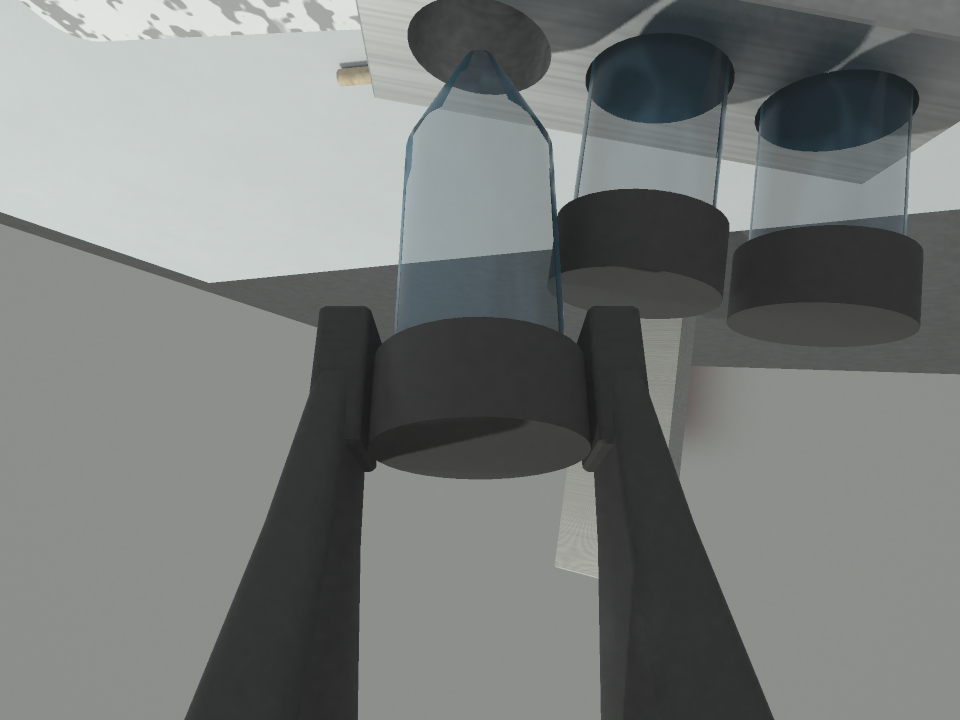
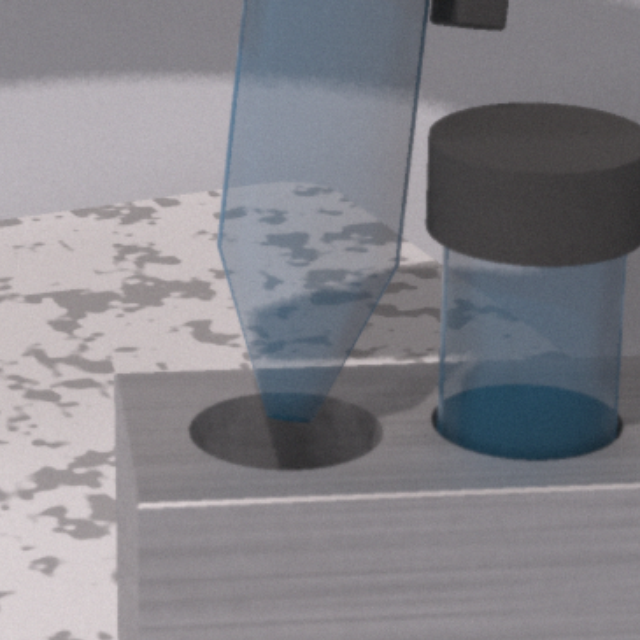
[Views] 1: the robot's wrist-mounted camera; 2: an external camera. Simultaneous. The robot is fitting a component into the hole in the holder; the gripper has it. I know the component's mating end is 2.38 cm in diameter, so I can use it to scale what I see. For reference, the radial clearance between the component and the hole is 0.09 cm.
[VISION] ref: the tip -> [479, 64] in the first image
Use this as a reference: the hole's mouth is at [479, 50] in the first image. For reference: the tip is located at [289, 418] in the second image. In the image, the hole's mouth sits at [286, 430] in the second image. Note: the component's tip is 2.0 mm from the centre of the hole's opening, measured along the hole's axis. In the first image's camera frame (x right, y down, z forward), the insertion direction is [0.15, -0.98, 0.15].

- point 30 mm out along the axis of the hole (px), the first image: [451, 211]
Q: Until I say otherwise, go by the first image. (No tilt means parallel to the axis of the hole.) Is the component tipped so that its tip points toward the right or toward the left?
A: Its tip points toward the left.
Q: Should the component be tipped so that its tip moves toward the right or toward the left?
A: Its tip should move toward the right.
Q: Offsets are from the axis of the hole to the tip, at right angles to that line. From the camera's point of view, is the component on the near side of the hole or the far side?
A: The far side.
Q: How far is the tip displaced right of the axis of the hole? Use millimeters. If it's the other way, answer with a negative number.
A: 0.4
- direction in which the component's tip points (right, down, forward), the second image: [-0.11, 0.98, 0.15]
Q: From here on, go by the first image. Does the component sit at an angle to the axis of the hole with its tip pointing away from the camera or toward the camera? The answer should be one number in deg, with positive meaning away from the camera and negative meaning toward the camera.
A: 16
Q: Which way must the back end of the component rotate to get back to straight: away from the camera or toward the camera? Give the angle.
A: Away from the camera, 16°
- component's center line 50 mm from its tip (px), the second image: [332, 32]
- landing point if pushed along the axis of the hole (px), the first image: [481, 54]
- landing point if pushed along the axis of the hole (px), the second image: [289, 432]
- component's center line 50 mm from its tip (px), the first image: [479, 313]
